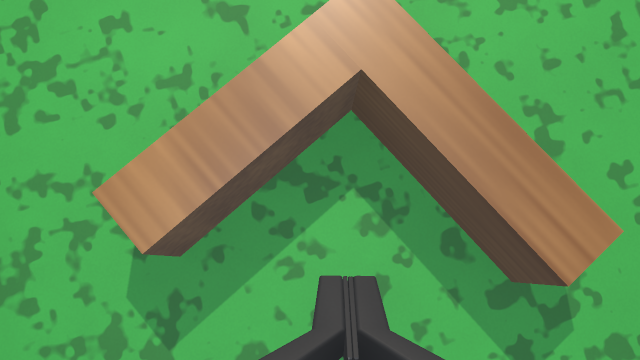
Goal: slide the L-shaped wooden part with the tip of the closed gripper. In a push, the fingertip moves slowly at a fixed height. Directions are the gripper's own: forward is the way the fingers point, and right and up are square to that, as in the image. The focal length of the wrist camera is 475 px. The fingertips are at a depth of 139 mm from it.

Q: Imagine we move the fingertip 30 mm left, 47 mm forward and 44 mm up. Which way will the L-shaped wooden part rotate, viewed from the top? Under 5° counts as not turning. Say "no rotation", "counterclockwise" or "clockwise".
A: clockwise

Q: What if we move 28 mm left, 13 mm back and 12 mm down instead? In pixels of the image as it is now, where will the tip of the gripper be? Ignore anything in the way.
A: (249, 352)

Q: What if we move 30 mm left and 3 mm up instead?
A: (243, 283)

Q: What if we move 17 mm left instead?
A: (287, 290)
